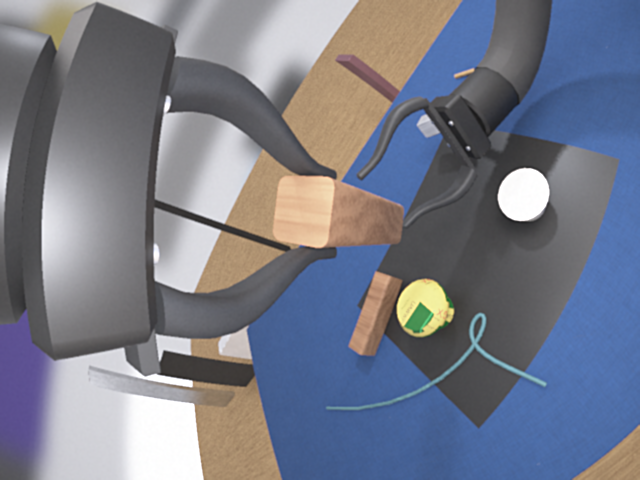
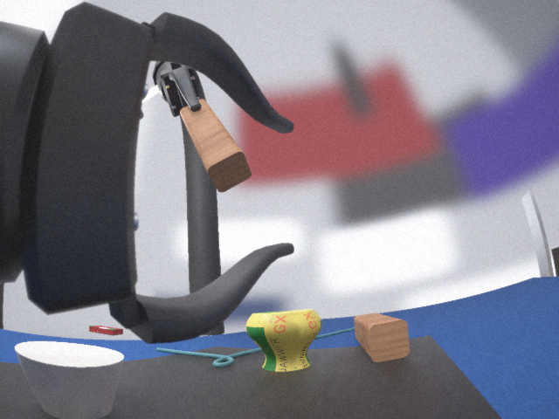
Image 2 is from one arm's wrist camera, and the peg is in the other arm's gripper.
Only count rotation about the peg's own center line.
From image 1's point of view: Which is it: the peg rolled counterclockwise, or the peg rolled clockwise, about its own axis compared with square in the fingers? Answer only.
Clockwise
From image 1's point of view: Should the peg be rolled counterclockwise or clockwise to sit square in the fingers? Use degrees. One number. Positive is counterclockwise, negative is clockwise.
8
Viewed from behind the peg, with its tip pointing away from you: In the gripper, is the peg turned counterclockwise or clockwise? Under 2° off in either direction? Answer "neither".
Clockwise
